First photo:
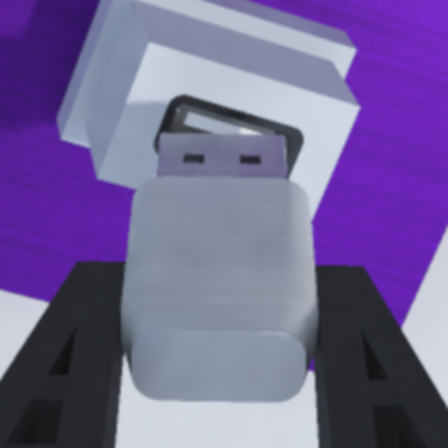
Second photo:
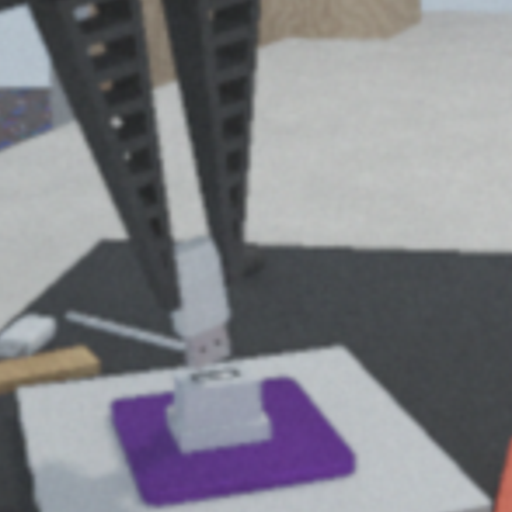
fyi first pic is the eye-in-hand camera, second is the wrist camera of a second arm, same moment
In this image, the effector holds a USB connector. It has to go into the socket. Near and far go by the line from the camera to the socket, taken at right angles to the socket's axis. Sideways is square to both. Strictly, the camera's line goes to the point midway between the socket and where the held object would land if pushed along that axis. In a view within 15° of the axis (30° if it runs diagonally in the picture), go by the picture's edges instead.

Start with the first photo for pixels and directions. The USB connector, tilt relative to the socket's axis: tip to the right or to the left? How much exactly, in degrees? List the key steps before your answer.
Tip at x=222, y=153
30 mm back along its center line: x=219, y=316
If it were straight, that would be at x=280, y=299
The difference has a component of 63.0 px to the left
At about 12.26 px/mm, that's 63.0 / 12.26 = 5.1 mm
Its rear end leans asin(5.1 / 30) = 10° that way, so its tip points to the right
So: Right, 10°
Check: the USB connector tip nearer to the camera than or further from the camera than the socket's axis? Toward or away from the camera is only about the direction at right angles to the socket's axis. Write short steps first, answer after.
The first photo: tip at x=222, y=153, socket at x=229, y=142
The second photo: tip at x=208, y=360, socket at x=215, y=375
Let g be the gap along the axis, d the offset away from the first photo's camera, and s the offset to the right in the first photo
s ≈ -1.0 mm
In the first photo it looks 0.8 mm out along the axis: 0.42 g + 0.91 d + 0.01 s = 0.8
In the second photo it looks 4.4 mm out along the axis: 0.91 g - 0.24 d + 0.33 s = 4.4
Solving: g = 4.8 mm, d = -1.3 mm
So: Nearer
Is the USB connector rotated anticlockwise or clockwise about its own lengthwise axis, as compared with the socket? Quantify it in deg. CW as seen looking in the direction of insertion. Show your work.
Across its tip, its midline runs from x=160, y=152 to x=284, y=154
Matched to the socket, that would run from x=163, y=133 to x=280, y=174
So it's rolled about 20° anticlockwise
So: Anticlockwise, 20°
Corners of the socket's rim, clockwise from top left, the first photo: x=179, y=102, x=295, y=137, x=277, y=181, x=161, y=147
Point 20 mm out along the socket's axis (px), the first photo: x=265, y=230
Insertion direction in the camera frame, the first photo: [-0.16, -0.38, 0.91]
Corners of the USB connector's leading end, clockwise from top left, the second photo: x=187, y=365, x=221, y=349, x=230, y=354, x=196, y=371
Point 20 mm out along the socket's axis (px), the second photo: x=213, y=311
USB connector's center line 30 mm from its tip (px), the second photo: x=192, y=269
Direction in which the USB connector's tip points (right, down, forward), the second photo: [0.13, 0.91, 0.40]
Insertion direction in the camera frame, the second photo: [0.02, 0.96, 0.28]
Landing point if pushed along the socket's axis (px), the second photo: x=209, y=375
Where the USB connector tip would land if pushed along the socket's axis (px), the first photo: x=214, y=134
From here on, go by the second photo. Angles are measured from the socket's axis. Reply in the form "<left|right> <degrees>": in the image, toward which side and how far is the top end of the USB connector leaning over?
left 7
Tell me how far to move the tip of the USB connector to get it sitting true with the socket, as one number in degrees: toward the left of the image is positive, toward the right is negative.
7°
